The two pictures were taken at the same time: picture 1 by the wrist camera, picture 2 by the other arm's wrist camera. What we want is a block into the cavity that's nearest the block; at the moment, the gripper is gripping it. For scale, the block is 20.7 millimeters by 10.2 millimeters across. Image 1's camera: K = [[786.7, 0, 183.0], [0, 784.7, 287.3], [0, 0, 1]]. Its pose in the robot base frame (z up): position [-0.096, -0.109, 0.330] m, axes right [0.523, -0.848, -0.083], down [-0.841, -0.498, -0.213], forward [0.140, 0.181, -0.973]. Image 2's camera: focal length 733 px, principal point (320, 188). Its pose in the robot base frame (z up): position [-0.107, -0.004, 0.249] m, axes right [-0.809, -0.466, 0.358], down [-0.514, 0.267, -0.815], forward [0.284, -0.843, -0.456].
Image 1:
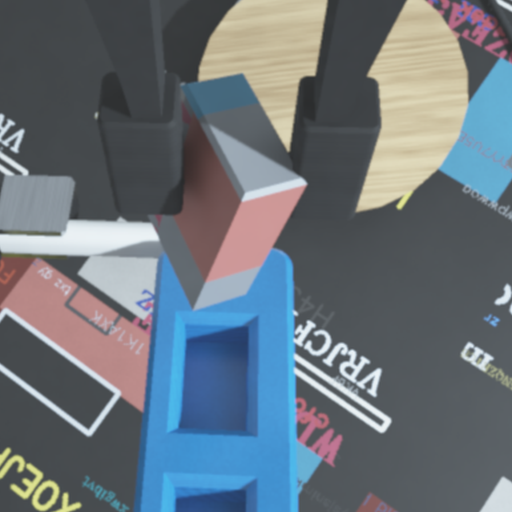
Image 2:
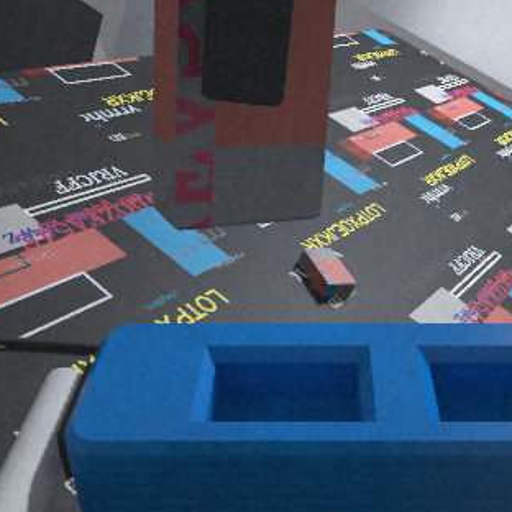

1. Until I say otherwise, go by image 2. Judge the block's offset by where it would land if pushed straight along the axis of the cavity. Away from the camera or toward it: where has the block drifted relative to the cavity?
Toward it
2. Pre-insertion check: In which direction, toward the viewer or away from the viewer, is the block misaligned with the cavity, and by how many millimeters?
Toward the viewer, 3.4 mm
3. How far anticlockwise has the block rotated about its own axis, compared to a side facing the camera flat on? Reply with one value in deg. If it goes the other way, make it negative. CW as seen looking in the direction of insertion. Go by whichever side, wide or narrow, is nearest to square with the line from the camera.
+22
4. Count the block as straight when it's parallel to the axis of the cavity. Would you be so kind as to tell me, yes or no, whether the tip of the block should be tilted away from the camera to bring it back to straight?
Yes
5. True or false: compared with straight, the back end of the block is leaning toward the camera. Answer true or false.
false
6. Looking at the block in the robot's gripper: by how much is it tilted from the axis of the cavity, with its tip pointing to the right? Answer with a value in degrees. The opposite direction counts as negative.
-5
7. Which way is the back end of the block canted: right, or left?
It's canted right.
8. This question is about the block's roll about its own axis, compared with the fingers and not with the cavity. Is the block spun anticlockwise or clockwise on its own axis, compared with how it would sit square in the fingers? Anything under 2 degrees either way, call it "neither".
anticlockwise
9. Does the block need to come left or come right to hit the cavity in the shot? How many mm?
Right, 6.2 mm
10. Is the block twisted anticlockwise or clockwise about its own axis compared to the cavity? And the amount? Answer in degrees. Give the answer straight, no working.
anticlockwise, 27 degrees
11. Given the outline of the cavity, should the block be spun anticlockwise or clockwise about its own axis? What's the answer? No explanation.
clockwise
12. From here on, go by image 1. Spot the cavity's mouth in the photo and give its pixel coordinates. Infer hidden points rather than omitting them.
(214, 370)
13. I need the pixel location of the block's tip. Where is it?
(194, 254)
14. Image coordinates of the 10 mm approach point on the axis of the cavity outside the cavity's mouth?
(215, 347)
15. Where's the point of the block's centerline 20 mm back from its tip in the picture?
(220, 189)
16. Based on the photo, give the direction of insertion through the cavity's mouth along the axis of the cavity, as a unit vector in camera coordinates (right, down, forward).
[0.03, 0.55, 0.84]
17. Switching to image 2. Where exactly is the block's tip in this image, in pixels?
(236, 215)
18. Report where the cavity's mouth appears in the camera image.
(285, 380)
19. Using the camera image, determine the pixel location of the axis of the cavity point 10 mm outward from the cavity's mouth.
(283, 331)
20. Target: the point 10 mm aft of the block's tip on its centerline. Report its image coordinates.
(239, 143)
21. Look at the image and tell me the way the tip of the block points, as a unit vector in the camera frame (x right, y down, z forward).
[-0.07, 0.97, 0.25]
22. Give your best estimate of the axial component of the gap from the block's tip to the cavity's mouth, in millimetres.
32.9 mm
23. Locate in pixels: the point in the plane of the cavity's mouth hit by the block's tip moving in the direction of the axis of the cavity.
(247, 398)
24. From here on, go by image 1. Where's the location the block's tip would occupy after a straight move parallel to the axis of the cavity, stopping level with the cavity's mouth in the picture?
(196, 345)
